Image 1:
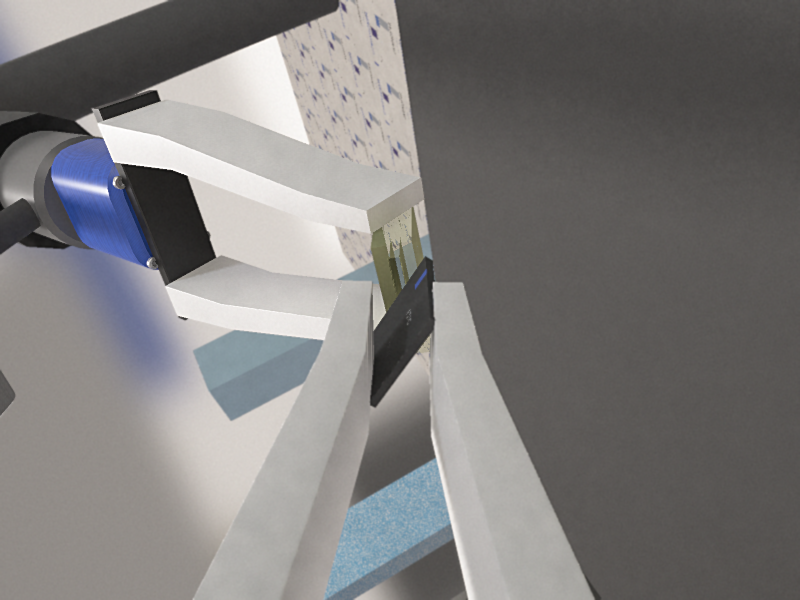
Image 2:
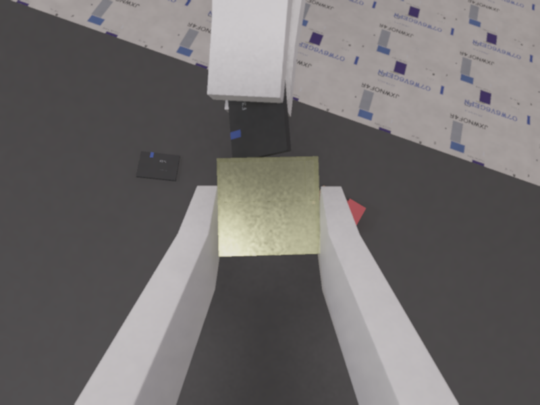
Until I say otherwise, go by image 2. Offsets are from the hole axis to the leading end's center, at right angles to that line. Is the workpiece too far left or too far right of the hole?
left
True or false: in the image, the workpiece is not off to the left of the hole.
False
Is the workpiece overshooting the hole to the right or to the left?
left
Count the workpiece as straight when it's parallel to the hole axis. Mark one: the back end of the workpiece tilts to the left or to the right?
left
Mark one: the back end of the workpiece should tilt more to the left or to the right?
right
